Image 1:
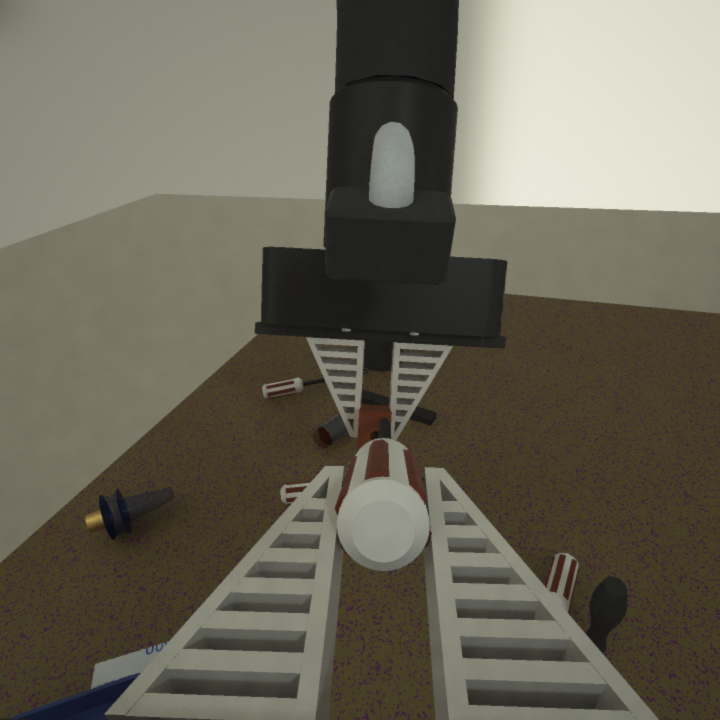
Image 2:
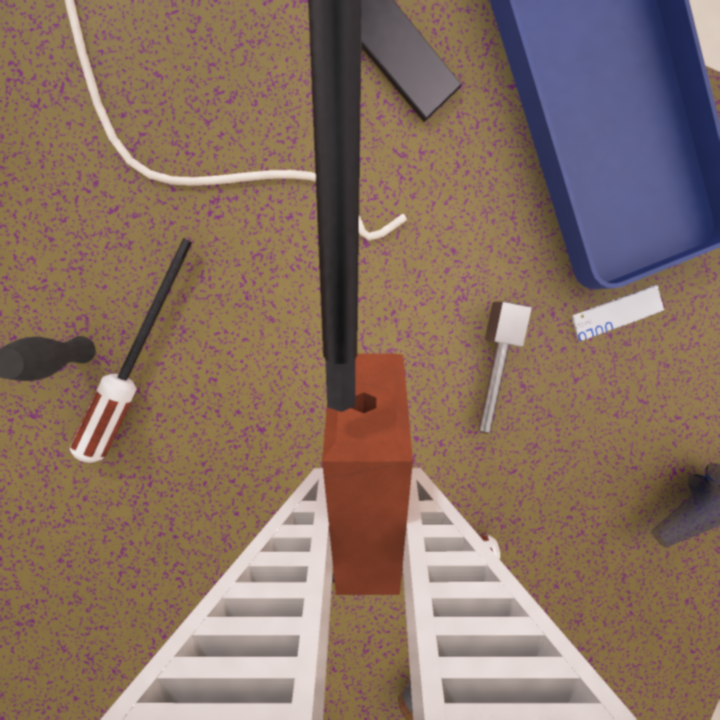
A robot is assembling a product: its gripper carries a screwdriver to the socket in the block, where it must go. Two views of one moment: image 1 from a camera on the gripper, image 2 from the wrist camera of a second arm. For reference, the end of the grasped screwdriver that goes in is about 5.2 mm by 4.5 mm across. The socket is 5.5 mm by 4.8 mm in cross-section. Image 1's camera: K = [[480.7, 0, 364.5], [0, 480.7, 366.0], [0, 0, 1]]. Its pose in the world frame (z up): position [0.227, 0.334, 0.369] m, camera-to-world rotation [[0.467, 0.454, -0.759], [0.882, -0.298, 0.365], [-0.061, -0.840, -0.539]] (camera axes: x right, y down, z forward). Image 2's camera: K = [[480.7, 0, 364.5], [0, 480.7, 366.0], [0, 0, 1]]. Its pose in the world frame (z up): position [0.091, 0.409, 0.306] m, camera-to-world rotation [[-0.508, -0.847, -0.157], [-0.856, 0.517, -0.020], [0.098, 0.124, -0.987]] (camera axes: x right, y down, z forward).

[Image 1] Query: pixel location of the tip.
(384, 422)
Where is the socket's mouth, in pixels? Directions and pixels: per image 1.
(375, 436)
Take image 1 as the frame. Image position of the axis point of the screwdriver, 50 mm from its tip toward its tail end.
(384, 444)
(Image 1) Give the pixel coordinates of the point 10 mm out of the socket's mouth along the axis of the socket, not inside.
(375, 439)
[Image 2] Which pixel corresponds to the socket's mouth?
(363, 402)
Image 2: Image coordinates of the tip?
(340, 402)
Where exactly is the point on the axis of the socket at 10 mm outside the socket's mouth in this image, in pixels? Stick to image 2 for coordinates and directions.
(363, 362)
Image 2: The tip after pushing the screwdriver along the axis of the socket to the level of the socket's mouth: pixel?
(342, 433)
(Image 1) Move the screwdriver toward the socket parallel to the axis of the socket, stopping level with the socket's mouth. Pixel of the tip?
(384, 421)
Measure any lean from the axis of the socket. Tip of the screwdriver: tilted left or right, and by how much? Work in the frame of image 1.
Right by 2°
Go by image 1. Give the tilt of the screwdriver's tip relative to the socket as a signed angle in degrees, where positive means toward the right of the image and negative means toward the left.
+2°
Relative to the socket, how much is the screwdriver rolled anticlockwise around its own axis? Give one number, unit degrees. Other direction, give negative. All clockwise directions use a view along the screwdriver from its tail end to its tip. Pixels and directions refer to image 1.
+4
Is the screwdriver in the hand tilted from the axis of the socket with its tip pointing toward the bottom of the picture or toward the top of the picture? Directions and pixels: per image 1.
Up
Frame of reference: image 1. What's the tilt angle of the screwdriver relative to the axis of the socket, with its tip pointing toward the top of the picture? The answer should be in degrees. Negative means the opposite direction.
+3
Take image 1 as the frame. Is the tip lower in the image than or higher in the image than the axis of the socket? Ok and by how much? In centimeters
Higher, 0.73 cm
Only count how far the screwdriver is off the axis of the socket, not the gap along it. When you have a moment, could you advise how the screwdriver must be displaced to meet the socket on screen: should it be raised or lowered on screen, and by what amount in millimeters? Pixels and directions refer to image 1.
Lowered, 7.3 mm
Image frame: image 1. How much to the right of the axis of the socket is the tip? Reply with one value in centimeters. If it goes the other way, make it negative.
+0.41
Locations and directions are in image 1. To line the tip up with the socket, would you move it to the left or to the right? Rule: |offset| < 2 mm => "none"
Left
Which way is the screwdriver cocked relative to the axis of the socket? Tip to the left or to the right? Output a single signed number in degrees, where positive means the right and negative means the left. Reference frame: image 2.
-2
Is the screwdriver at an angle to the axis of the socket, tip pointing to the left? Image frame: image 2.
Yes
